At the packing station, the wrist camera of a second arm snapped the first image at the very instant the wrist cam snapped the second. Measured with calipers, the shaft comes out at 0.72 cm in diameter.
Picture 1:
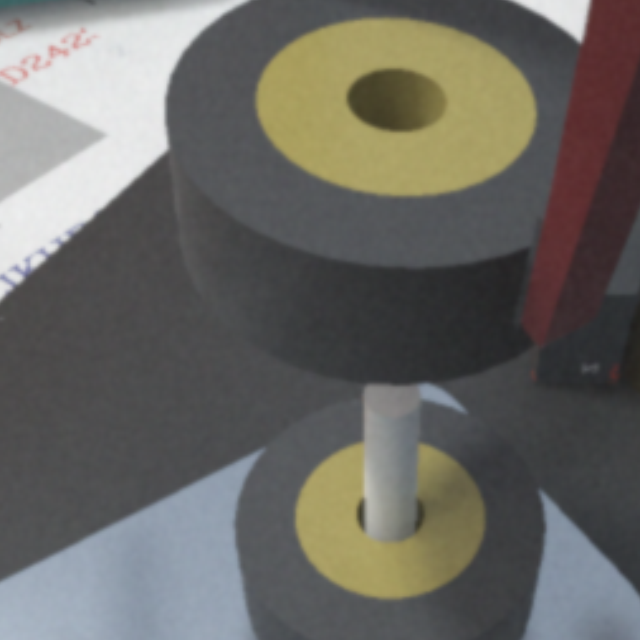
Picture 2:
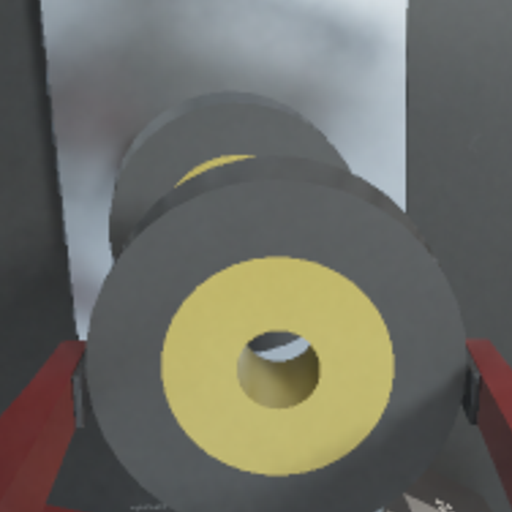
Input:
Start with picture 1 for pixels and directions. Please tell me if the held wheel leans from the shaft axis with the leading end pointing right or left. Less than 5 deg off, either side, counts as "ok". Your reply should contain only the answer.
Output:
ok

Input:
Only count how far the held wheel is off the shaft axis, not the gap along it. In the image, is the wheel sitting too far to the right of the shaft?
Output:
No

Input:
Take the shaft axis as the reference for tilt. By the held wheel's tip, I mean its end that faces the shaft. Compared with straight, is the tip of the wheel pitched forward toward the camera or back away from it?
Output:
The tip is pitched back away from the camera.

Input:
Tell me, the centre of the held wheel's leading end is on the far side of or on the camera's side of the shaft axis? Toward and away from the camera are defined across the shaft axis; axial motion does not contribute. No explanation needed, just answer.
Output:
Far side

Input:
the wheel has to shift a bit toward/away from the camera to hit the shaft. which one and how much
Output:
toward, 1.2 mm
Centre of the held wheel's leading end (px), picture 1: (387, 226)
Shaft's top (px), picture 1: (392, 395)
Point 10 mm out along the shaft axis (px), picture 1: (393, 338)
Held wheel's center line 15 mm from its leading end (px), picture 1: (395, 115)
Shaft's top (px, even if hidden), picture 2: (251, 272)
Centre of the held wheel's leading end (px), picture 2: (278, 325)
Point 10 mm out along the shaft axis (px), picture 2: (256, 291)
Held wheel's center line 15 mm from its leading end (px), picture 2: (278, 364)
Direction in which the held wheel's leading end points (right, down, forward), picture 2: [-0.07, -0.36, 0.93]
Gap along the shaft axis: 26.0 mm
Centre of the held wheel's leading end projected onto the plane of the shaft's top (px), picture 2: (260, 272)
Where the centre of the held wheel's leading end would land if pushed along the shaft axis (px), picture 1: (385, 387)

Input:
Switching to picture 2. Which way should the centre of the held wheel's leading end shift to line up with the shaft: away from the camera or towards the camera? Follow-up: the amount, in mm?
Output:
Towards, 0.4 mm
